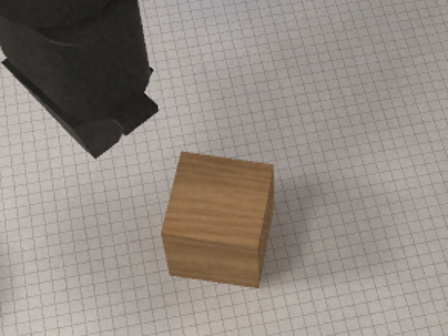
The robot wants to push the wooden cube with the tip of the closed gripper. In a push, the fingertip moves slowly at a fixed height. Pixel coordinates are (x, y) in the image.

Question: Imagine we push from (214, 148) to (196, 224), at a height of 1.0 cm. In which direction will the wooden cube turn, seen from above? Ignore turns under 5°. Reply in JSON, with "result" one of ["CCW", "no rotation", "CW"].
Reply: {"result": "CCW"}

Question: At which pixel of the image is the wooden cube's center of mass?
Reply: (220, 221)

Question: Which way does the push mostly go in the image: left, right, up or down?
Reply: down
